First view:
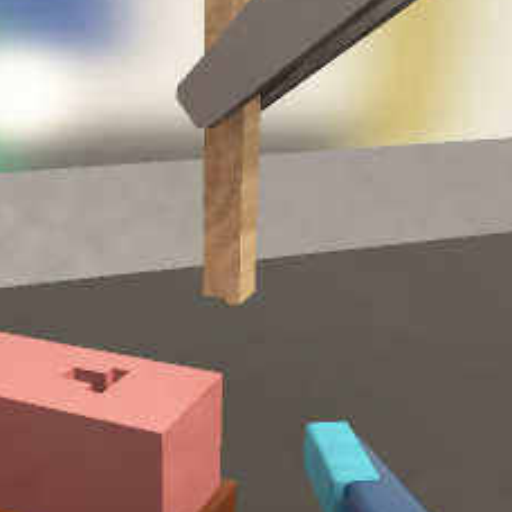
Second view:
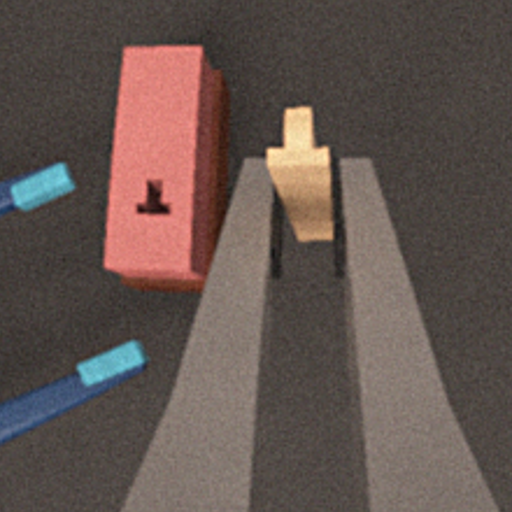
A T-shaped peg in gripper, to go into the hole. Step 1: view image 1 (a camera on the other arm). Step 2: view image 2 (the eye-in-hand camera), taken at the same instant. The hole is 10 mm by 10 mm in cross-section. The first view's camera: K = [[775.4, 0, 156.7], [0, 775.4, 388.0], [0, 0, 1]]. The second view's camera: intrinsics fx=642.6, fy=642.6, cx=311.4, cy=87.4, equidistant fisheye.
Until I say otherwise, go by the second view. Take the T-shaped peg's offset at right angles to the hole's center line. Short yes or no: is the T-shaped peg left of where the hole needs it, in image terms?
No
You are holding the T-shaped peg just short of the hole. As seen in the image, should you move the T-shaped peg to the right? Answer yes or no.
No
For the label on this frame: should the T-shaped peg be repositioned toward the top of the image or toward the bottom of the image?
Top
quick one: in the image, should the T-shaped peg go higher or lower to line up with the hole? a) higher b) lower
a
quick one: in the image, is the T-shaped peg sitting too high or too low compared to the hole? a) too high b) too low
b
